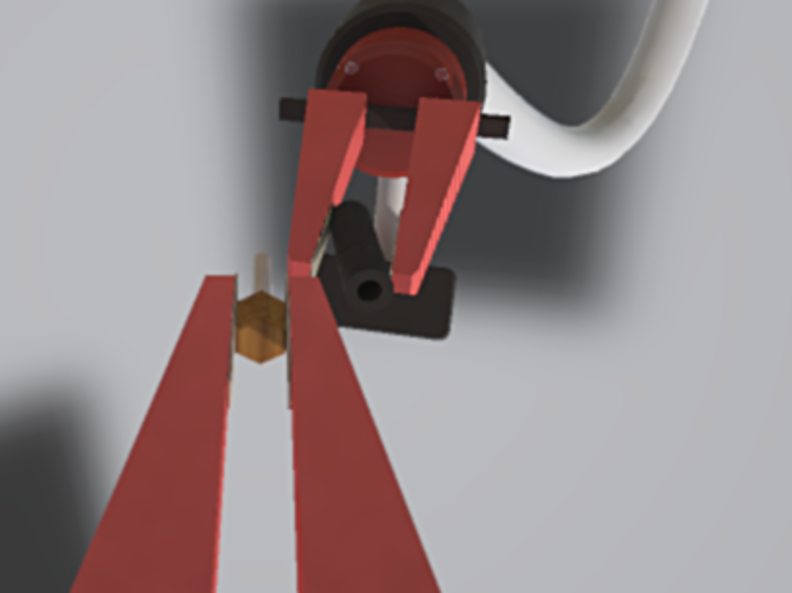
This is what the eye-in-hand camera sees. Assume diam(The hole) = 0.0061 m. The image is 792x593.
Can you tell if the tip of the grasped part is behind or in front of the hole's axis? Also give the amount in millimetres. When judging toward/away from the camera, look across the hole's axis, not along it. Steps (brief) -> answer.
Tip at (261, 260), hole at (369, 291)
Gap along the axis ≈ 0.2 mm
Pushed straight in, it lands at (261, 259)
Its miss has a component of 48.7 px toward the viewer
Scale that way ≈ 3.62 px/mm
Offset = 48.7 / 3.62 = 13.5 mm
=> in front, 13.5 mm
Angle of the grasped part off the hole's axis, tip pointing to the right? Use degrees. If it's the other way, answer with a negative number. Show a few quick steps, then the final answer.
Tip at (261, 260)
30 mm back along its center line: (260, 334)
If it were straight, that would be at (265, 331)
The difference has a component of 5.2 px to the left
At about 4.93 px/mm, that's 5.2 / 4.93 = 1.1 mm
Its back end leans asin(1.1 / 30) = 2° that way, so its tip points to the right
=> 2
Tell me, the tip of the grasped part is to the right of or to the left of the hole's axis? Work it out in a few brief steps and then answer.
Tip at (261, 260), hole at (369, 291)
Gap along the axis ≈ 0.2 mm
Pushed straight in, it lands at (261, 259)
Its miss has a component of 100.7 px to the left
Scale that way ≈ 4.19 px/mm
Offset = 100.7 / 4.19 = 24.0 mm
=> left
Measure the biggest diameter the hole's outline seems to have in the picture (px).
25 px
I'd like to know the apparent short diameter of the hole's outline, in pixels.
21 px
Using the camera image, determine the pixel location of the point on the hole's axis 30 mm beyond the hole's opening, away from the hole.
(390, 365)
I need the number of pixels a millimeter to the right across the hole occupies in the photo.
4.2
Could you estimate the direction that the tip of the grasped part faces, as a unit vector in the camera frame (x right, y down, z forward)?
[0.01, -0.49, 0.87]
